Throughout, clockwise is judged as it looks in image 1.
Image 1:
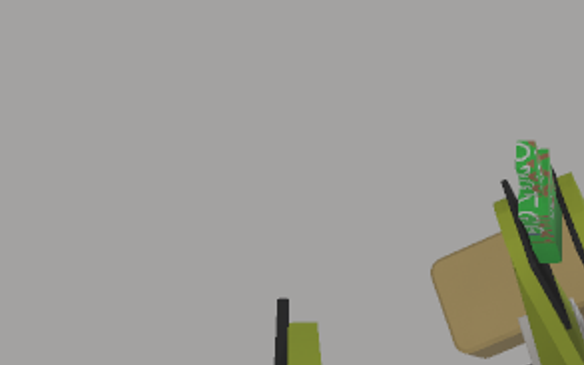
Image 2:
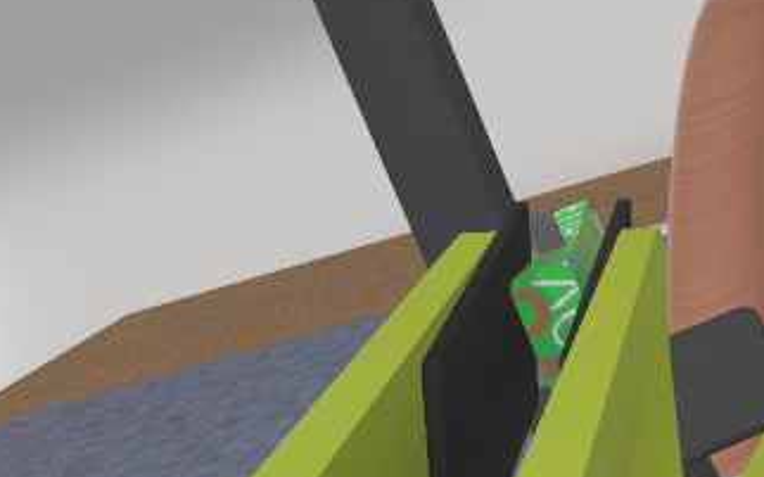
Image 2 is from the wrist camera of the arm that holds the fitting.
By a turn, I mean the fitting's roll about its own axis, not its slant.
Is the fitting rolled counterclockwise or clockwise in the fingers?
Clockwise
